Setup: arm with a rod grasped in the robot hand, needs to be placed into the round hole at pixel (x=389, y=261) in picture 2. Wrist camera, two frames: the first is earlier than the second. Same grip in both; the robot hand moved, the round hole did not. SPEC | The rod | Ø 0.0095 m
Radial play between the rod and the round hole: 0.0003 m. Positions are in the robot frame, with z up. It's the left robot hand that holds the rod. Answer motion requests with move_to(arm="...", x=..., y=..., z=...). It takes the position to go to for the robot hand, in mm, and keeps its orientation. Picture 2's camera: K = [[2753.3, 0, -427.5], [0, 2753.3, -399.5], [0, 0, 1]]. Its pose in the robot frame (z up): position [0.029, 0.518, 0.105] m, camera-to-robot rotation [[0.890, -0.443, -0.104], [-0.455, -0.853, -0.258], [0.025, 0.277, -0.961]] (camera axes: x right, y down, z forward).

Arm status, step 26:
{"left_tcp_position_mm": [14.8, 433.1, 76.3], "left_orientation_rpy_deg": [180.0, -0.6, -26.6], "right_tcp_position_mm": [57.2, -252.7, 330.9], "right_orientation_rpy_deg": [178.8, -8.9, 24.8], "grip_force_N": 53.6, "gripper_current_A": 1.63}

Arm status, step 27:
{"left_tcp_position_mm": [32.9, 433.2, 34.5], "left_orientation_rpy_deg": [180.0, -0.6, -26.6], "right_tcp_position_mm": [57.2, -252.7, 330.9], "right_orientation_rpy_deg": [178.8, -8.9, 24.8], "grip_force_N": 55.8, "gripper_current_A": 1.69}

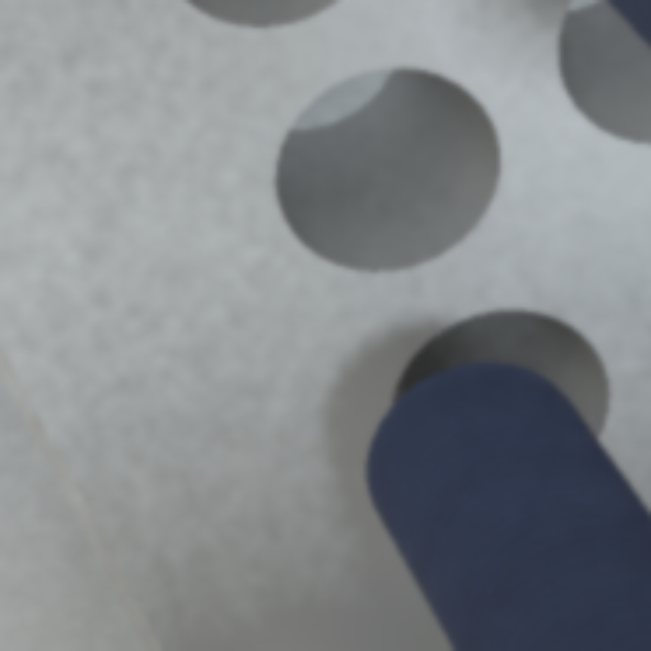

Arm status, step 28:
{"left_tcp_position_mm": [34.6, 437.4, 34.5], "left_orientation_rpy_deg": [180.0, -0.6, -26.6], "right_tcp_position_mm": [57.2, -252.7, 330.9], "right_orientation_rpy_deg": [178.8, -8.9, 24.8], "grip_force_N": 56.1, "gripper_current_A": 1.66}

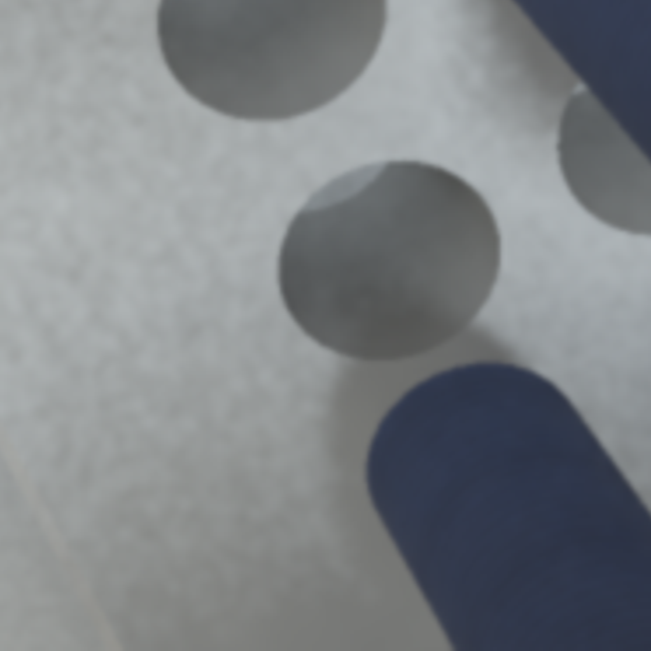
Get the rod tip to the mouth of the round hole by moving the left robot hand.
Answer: move_to(arm="left", x=35.4, y=443.0, z=27.3)
